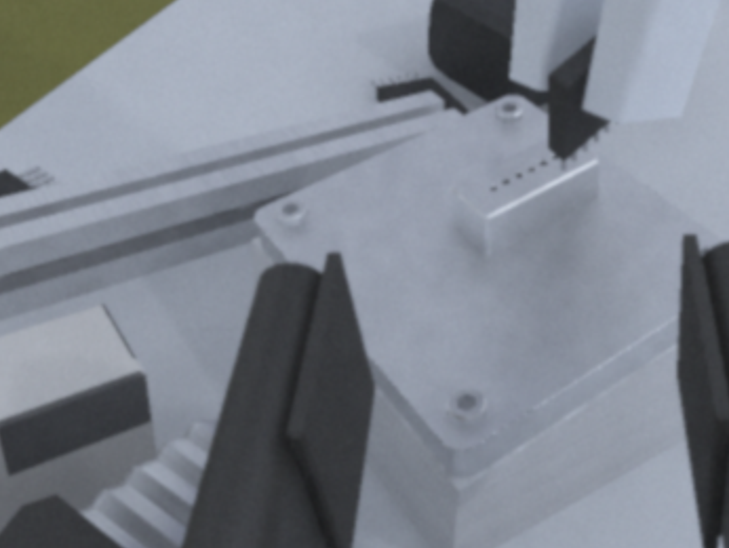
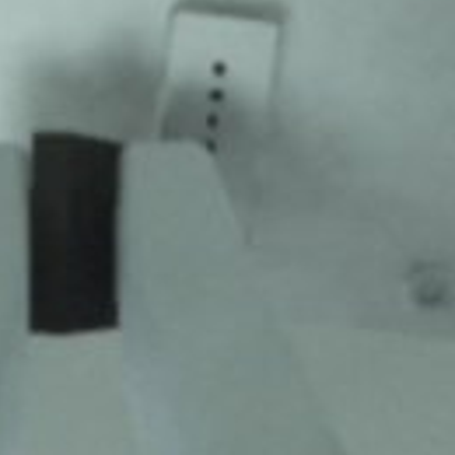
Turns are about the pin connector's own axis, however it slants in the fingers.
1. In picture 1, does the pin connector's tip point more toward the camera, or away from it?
Away
